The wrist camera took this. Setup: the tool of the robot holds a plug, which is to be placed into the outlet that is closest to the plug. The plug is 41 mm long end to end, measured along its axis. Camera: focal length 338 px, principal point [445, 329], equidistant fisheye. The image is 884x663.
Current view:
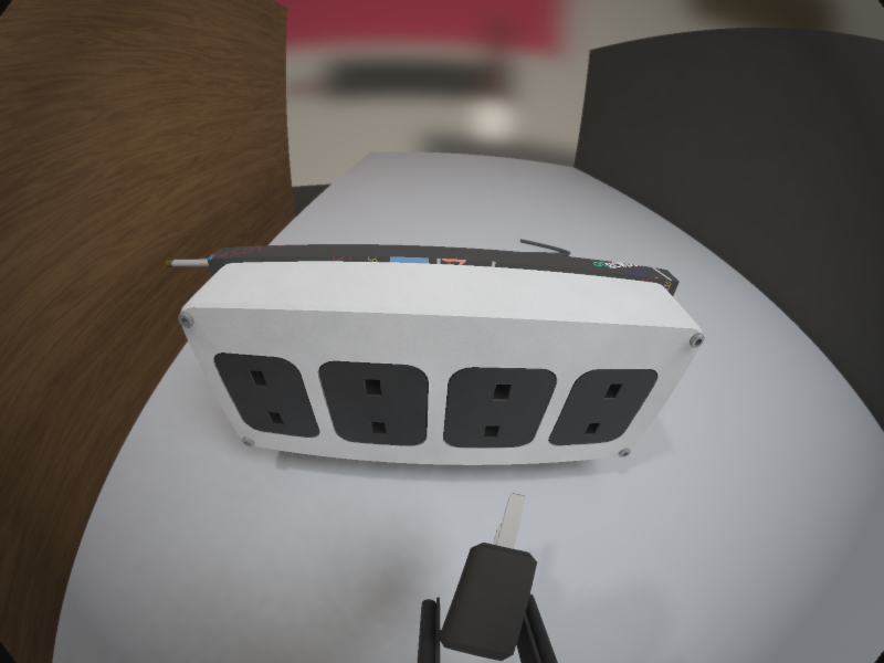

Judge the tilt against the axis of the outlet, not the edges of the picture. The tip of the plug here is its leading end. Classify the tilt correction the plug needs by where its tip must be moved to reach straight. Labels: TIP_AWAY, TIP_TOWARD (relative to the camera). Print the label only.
TIP_TOWARD

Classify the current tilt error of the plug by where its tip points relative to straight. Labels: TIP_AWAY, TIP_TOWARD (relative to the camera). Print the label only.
TIP_AWAY

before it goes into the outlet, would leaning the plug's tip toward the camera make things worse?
no

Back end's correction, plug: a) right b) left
a

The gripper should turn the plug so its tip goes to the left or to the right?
So the tip goes to the left.

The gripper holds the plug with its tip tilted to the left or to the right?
The tip is tilted to the right.

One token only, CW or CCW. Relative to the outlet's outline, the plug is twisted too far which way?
CCW

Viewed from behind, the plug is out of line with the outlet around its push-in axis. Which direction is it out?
Counterclockwise

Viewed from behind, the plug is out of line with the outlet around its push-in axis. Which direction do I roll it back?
Clockwise
